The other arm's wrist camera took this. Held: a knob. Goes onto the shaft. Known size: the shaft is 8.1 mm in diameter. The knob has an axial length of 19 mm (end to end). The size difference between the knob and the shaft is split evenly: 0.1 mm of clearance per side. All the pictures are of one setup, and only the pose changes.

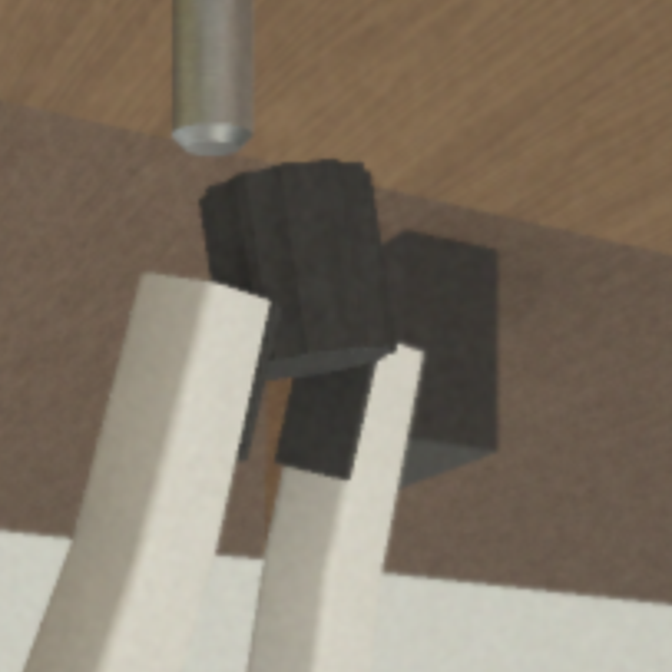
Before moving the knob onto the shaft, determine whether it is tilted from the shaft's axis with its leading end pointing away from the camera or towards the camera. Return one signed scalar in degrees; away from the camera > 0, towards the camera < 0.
1
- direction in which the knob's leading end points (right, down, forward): [-0.15, -0.99, 0.00]

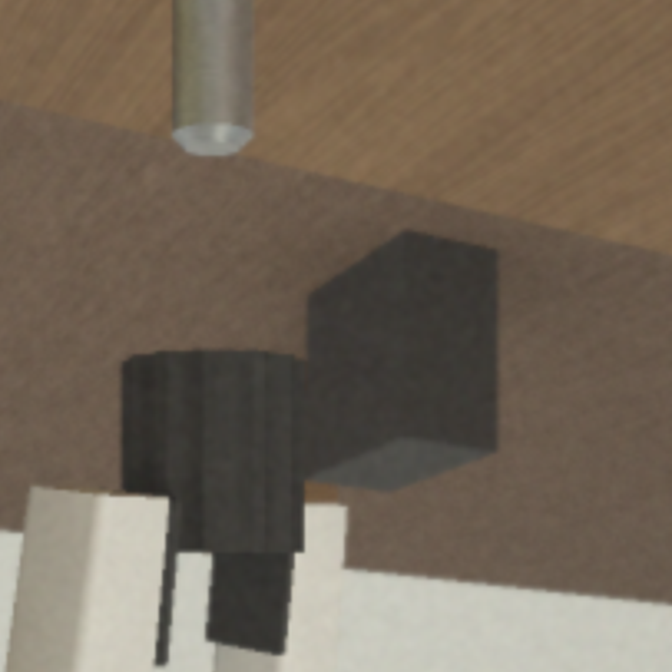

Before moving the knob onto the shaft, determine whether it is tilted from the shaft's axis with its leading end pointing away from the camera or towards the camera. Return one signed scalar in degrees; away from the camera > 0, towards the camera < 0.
0
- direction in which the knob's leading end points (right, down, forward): [0.00, -1.00, -0.02]

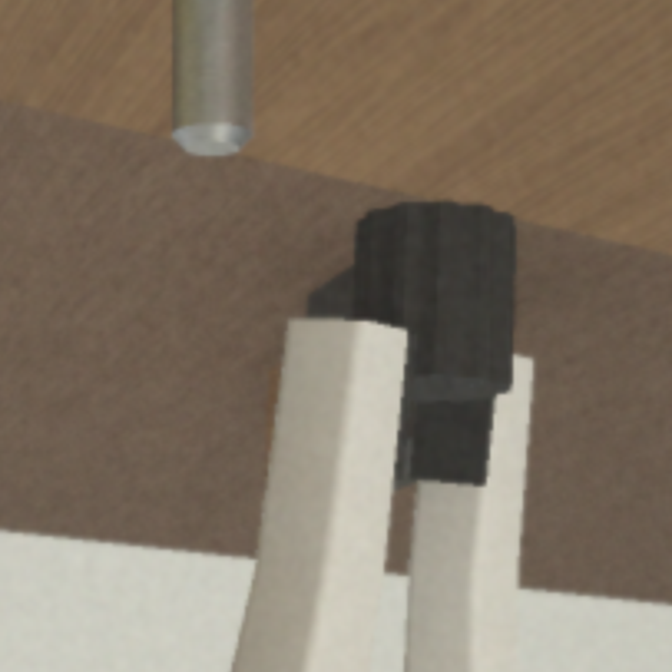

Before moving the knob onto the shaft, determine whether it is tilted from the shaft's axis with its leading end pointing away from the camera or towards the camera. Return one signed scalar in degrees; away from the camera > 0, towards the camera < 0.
4
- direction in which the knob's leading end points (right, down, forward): [0.04, -1.00, 0.04]

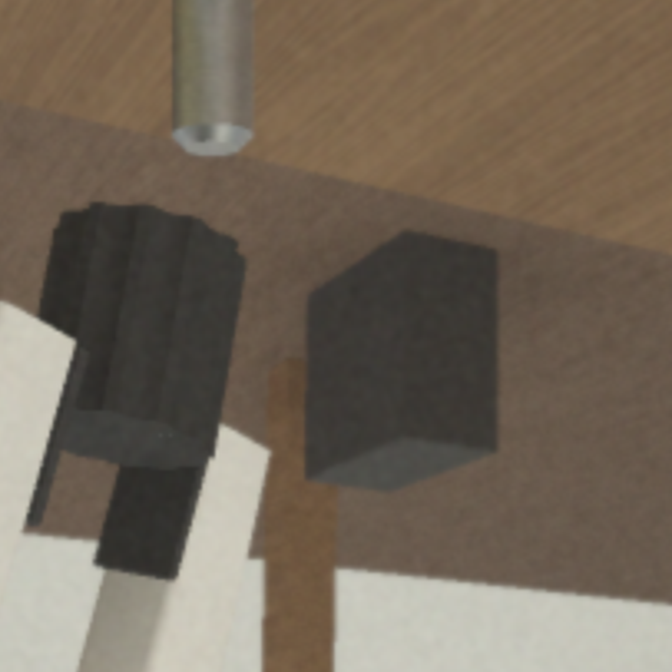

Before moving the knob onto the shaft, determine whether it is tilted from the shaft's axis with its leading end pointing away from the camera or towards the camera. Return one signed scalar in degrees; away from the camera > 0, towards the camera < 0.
11
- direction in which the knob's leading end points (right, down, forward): [0.16, -0.97, 0.18]

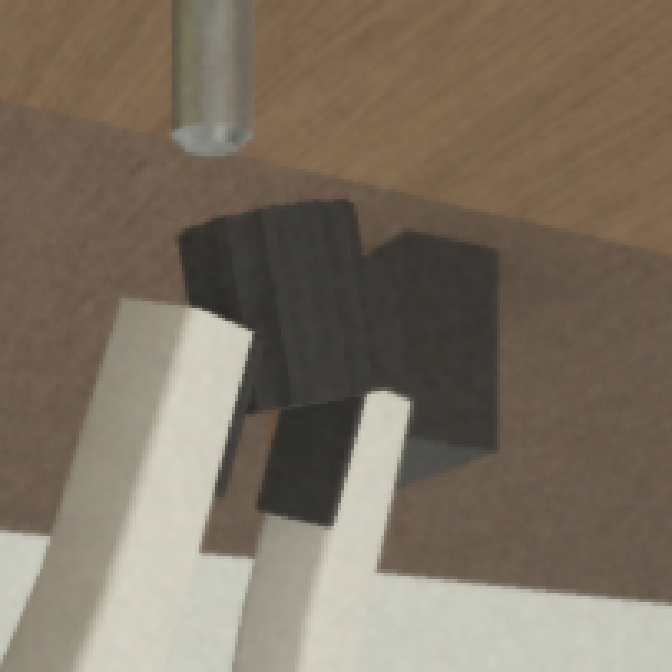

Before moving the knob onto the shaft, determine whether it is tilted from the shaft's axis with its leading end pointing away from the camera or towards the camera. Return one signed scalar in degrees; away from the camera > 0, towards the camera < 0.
-4
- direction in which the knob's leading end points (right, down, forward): [-0.18, -0.98, -0.09]

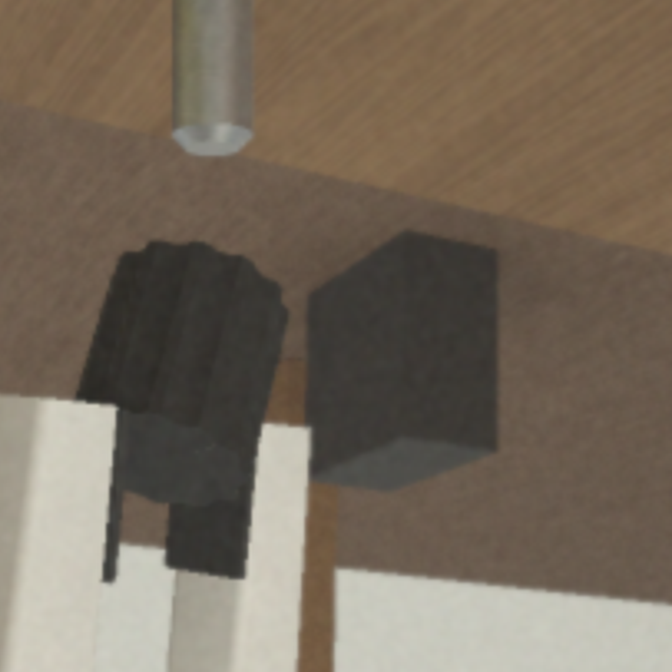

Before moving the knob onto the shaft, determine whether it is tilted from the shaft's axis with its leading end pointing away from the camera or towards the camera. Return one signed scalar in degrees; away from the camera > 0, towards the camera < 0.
24
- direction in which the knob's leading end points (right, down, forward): [0.22, -0.90, 0.38]

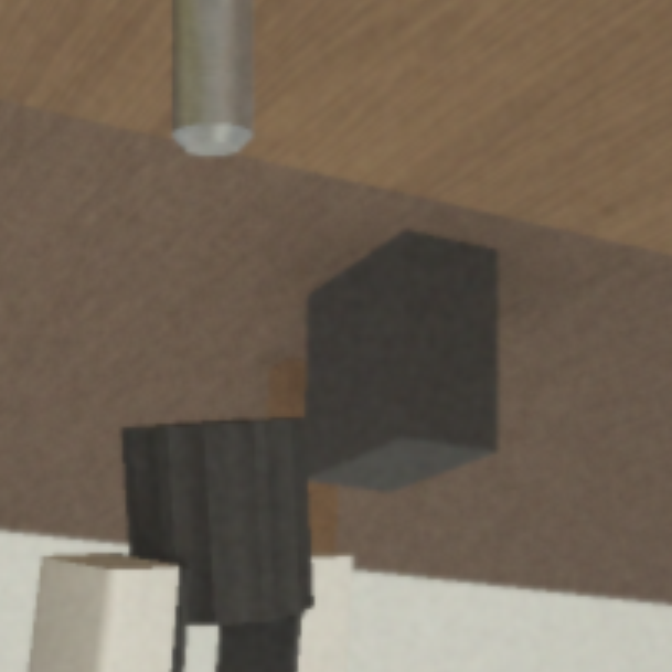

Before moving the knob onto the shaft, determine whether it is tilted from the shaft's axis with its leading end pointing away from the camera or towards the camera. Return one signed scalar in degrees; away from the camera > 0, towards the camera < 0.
-6
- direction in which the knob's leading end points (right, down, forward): [-0.06, -0.99, -0.13]
